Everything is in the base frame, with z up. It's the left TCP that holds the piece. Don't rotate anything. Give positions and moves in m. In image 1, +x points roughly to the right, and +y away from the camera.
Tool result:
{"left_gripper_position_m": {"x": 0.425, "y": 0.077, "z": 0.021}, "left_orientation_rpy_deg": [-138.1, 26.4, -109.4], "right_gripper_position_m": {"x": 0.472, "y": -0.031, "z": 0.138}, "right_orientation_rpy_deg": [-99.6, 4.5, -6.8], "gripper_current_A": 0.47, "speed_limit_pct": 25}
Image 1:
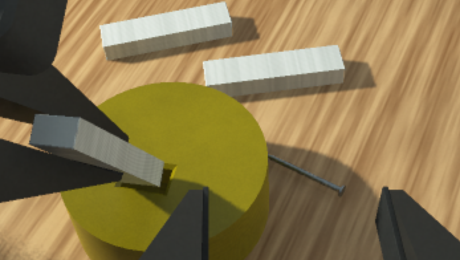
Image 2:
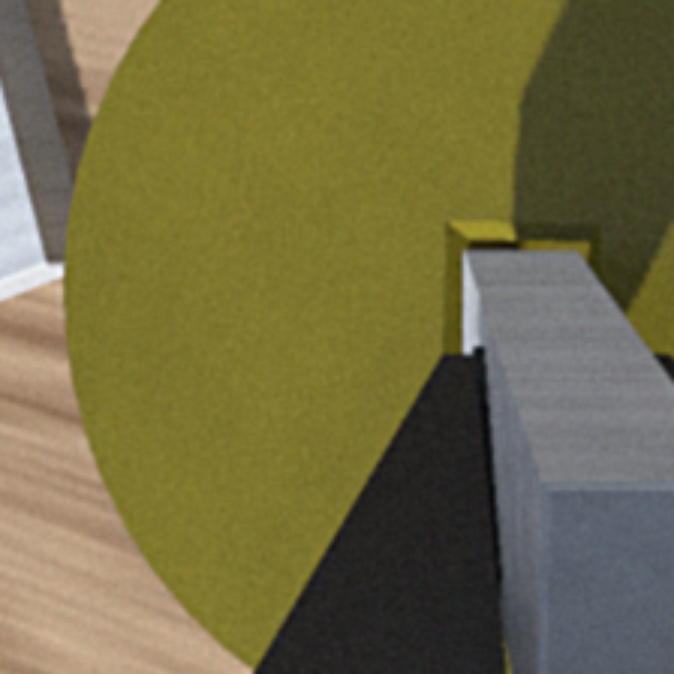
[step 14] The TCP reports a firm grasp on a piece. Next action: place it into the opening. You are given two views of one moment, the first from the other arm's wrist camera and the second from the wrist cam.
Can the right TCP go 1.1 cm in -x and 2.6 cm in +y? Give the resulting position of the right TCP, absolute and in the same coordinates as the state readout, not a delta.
{"x": 0.461, "y": -0.005, "z": 0.138}
